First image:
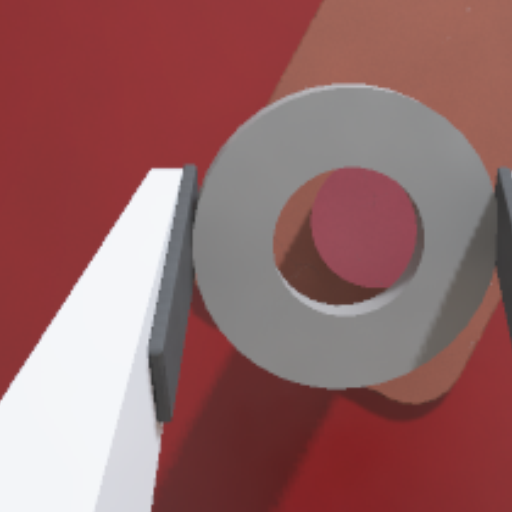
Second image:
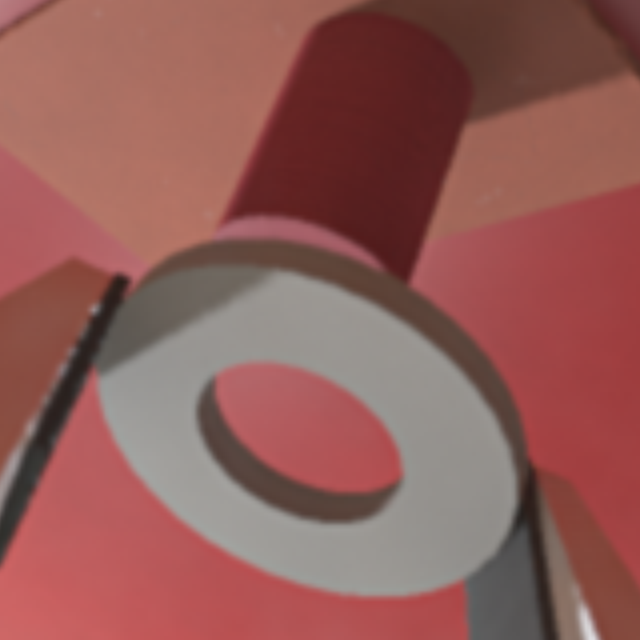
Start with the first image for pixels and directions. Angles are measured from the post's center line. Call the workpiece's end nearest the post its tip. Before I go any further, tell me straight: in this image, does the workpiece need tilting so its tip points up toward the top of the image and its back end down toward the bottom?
No
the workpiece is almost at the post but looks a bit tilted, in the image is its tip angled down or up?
its tip is angled up.
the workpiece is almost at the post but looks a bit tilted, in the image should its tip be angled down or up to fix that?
its tip should be angled down.
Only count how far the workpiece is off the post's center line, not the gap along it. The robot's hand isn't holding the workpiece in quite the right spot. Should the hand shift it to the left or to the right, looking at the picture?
It should shift it to the right.
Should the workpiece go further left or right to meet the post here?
right
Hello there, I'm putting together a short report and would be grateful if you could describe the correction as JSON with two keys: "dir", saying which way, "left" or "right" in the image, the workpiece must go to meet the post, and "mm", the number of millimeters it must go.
{"dir": "right", "mm": 6.2}
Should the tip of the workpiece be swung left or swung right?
It should be swung right.
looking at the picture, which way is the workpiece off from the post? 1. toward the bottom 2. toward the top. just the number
1
